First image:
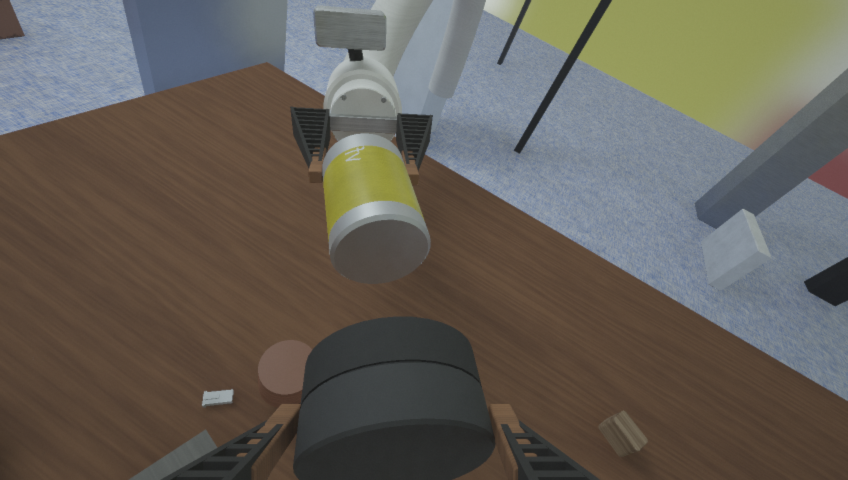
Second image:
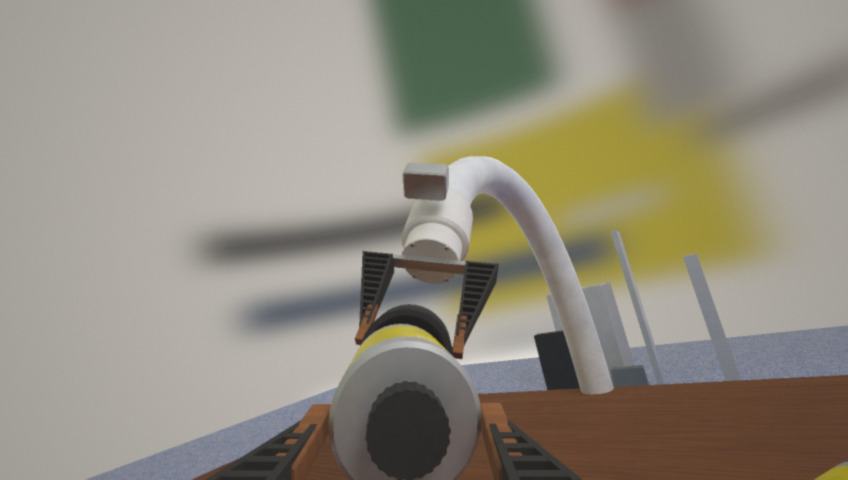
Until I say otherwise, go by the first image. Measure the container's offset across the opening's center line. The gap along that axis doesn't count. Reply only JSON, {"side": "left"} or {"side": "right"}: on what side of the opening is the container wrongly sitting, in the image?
{"side": "left"}
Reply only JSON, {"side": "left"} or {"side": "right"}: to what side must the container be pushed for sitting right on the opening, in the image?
{"side": "right"}
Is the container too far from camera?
No
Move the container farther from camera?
Yes
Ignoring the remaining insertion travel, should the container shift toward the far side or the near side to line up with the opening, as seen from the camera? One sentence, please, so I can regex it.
It should shift toward the far side.
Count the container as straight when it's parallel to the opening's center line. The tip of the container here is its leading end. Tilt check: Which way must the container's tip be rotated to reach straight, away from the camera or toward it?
The tip must be rotated 4° toward the camera.
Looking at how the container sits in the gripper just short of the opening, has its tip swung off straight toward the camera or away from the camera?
Its tip has swung 4° away from the camera.
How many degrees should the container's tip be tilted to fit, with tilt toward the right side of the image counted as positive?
-7°
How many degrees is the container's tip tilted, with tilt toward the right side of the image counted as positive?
7°
